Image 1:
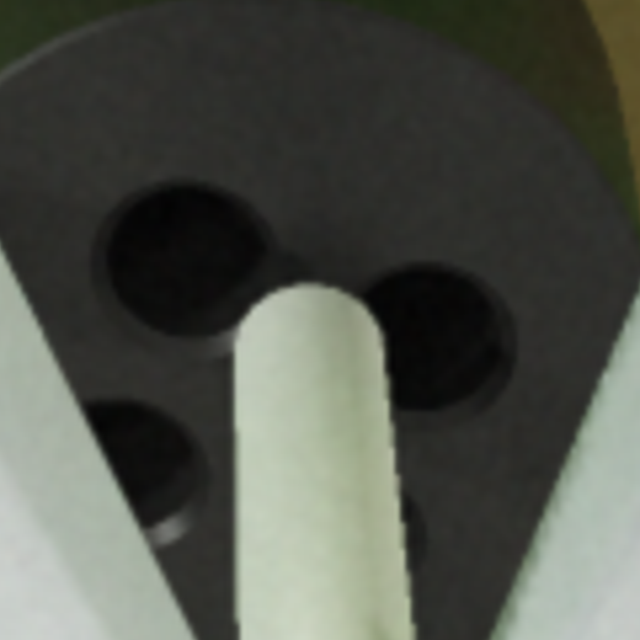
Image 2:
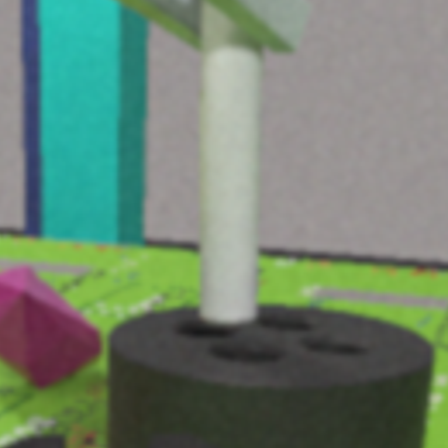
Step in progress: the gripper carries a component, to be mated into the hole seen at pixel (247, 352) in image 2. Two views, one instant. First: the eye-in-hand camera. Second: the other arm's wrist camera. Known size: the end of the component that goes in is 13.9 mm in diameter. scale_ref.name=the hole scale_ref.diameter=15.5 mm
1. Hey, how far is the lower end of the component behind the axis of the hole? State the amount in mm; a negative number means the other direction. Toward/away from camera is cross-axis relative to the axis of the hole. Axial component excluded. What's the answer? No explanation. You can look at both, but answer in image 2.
11.4
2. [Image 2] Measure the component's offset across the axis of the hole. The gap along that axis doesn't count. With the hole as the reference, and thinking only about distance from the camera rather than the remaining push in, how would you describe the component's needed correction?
Closer to the camera
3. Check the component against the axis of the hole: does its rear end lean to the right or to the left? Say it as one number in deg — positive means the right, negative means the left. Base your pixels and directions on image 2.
-2
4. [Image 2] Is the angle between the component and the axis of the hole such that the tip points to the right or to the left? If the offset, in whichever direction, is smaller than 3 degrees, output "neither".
neither
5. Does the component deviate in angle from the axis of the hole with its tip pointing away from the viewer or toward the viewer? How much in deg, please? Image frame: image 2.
2 degrees toward
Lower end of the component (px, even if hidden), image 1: [308, 348]
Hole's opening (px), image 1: [187, 272]
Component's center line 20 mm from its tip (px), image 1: [315, 467]
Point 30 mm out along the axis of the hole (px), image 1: [166, 449]
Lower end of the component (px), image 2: [228, 318]
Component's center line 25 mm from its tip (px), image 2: [229, 212]
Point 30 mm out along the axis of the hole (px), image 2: [255, 221]
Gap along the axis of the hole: 5.2 mm
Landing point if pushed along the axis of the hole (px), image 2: [226, 339]
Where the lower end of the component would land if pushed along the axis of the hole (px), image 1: [309, 319]
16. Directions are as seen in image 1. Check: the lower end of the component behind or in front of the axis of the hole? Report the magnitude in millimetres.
3.6 mm behind
